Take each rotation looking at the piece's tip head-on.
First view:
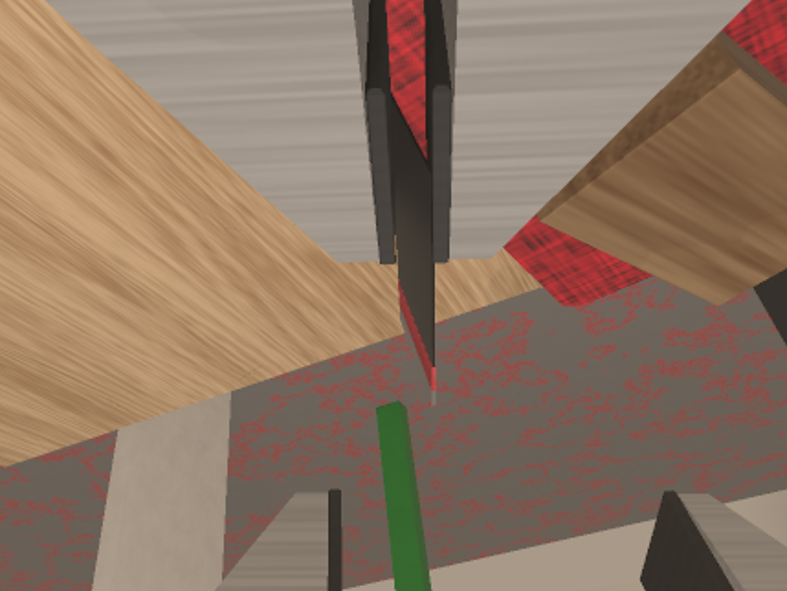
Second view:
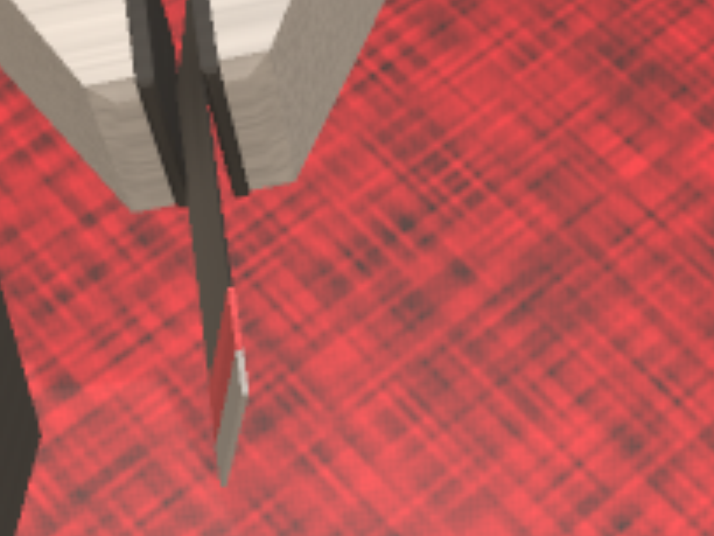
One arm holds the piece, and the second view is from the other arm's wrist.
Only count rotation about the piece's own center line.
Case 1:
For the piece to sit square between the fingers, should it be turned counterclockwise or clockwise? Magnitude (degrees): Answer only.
counterclockwise, 16°
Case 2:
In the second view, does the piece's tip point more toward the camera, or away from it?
toward
